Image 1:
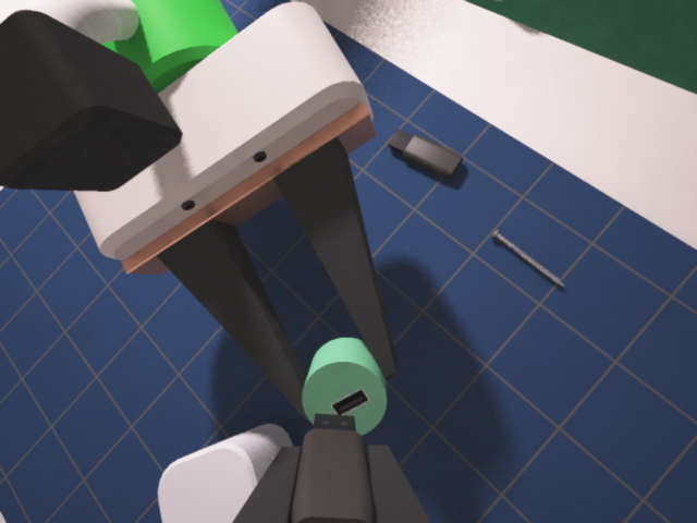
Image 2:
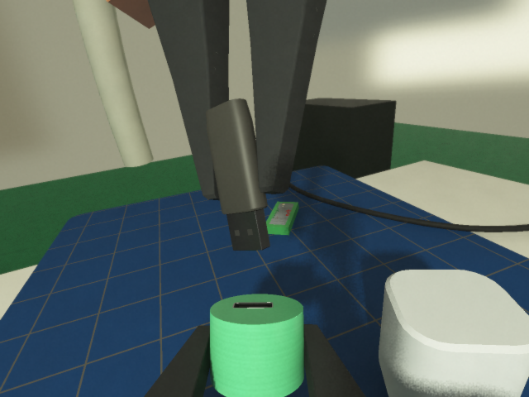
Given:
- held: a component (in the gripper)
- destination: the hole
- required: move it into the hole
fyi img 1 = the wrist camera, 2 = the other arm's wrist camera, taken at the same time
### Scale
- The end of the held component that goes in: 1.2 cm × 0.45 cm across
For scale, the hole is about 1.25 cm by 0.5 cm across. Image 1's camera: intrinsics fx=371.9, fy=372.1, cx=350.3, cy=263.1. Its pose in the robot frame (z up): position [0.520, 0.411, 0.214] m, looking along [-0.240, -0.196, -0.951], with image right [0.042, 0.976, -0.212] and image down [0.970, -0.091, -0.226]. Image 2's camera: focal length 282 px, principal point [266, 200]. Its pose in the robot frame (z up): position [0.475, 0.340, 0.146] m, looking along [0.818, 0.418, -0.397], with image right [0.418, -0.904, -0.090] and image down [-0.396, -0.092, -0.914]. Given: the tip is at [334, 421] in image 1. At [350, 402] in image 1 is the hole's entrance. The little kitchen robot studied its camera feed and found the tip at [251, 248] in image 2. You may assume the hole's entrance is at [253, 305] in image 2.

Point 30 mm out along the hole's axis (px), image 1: [344, 465]
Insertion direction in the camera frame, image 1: [0.05, -0.21, 0.98]
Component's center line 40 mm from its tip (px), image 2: [228, 121]
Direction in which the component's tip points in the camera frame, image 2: [0.18, 0.98, 0.04]
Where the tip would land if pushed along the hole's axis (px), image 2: [251, 312]
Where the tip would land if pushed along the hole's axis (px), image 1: [339, 387]
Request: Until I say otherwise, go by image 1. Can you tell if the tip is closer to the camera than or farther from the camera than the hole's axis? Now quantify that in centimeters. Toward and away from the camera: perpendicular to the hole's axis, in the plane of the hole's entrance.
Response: Closer, 0.6 cm
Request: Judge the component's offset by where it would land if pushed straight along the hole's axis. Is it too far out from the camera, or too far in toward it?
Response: Too far in toward the camera, 6 mm.
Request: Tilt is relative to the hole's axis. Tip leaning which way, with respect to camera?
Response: Away from the camera.
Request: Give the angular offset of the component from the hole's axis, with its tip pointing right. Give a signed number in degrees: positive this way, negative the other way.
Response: -4
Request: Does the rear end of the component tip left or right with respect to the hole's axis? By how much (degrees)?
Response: Right, 4 deg
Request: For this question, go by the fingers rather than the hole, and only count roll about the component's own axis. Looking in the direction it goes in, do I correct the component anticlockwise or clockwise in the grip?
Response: anticlockwise
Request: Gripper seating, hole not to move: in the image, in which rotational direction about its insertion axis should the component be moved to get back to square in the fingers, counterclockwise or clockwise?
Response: Counterclockwise
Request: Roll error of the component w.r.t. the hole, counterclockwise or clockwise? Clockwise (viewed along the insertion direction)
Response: Clockwise
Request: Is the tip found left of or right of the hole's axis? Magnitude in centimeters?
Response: Left, 0.4 cm
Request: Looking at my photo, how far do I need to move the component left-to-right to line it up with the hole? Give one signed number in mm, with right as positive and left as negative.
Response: +4 mm
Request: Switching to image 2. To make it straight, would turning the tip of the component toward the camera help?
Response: Yes
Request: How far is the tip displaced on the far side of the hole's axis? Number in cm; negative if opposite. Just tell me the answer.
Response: -0.7
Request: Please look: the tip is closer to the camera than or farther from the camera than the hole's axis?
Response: Closer
